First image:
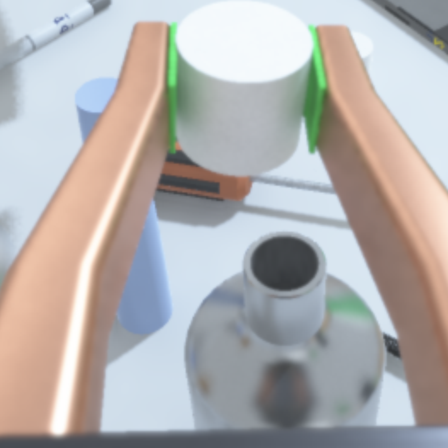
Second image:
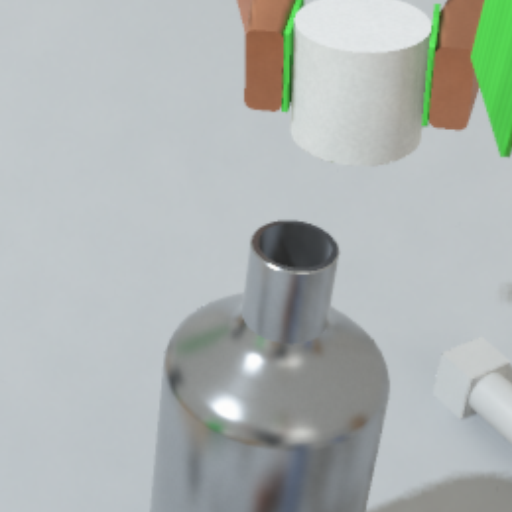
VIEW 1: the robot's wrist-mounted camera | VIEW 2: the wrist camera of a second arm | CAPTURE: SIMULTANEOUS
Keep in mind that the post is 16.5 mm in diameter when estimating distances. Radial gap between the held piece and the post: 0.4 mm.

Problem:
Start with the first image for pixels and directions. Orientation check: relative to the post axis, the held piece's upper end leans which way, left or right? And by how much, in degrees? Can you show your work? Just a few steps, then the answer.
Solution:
Lower end at (238, 132)
20 mm back along its center line: (244, 41)
If it were straight, that would be at (233, 41)
The difference has a component of 10.9 px right
At about 6.23 px/mm, that's 10.9 / 6.23 = 1.7 mm
Its upper end leans asin(1.7 / 20) = 5° that way, so its lower end points left
Answer: right, 5°
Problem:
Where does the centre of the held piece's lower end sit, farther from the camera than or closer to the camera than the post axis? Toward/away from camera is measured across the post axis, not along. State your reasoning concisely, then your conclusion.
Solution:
The first image: lower end at (238, 132), post at (284, 262)
The second image: lower end at (355, 133), post at (295, 245)
Let g be the gap along the axis, d the offset away from the first image's camera, and s the offset to the right in the first image
s ≈ -8.0 mm
In the first image it looks 22.6 mm out along the axis: 0.61 g + 0.79 d + 0.03 s = 22.6
In the second image it looks 20.1 mm out along the axis: 0.81 g - 0.58 d + 0.06 s = 20.1
Solving: g = 29.7 mm, d = 6.0 mm
Answer: farther
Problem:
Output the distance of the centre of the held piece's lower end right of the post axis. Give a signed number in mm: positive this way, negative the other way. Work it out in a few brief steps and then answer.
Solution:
Lower end at (238, 132), post at (284, 262)
Gap along the axis ≈ 29.6 mm
Pushed straight on, it lands at (243, 239)
Its miss has a component of 40.0 px left
Scale that way ≈ 5.02 px/mm
Offset = 40.0 / 5.02 = 8.0 mm
Answer: -8.0
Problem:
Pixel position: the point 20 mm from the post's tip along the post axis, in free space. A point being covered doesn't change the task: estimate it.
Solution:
(284, 193)
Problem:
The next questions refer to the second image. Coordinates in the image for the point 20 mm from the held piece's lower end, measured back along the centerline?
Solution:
(362, 25)
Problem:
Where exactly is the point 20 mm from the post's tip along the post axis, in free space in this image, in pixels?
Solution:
(308, 153)
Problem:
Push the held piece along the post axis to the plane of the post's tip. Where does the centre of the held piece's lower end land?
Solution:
(332, 273)
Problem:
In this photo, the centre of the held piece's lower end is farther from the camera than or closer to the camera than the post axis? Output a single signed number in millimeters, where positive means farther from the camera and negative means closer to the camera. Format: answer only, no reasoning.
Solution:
-6.7
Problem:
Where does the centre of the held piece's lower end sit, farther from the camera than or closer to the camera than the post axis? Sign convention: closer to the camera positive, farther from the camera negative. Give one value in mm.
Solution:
6.7
